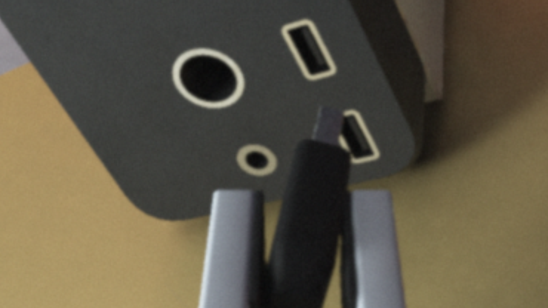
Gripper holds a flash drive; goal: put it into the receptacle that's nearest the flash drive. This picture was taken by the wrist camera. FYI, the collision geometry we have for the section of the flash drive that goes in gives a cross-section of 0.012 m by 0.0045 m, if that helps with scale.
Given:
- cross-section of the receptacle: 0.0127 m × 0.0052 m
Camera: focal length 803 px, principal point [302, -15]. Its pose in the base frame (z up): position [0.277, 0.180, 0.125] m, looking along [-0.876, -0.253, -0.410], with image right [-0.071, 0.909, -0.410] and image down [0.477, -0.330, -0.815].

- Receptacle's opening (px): [309, 50]
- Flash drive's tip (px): [326, 131]
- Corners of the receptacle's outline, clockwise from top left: [285, 29], [308, 23], [332, 70], [310, 76]
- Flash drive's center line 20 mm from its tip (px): [310, 212]
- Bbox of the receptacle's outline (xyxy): [285, 23, 332, 76]
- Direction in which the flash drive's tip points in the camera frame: [0.16, -0.51, 0.85]
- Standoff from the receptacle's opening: 24.7 mm
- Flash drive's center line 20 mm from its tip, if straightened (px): [310, 212]
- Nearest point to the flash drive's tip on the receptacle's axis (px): [288, 126]
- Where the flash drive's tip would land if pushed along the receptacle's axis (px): [342, 54]
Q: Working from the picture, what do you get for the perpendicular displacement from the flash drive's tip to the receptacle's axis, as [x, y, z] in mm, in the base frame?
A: [-0.6, -6.4, 3.2]
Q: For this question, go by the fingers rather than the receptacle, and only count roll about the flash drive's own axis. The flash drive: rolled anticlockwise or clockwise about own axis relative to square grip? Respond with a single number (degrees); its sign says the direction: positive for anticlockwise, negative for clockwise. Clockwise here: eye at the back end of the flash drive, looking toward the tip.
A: -10
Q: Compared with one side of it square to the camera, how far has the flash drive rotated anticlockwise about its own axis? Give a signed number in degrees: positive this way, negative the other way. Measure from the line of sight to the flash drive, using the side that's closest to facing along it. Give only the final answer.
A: -2
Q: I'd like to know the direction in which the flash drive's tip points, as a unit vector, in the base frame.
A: [-1.00, 0.10, 0.00]
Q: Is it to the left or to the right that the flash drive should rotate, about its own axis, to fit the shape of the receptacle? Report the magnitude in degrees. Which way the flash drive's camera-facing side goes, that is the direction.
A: 34 degrees left
